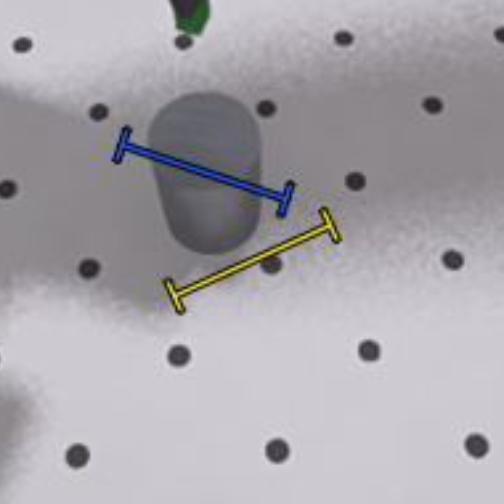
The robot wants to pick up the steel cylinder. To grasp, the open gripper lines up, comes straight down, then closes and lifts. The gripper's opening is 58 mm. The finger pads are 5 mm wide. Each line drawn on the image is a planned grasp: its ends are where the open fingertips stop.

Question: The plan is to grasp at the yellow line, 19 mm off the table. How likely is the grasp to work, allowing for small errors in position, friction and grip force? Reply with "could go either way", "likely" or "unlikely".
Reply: unlikely
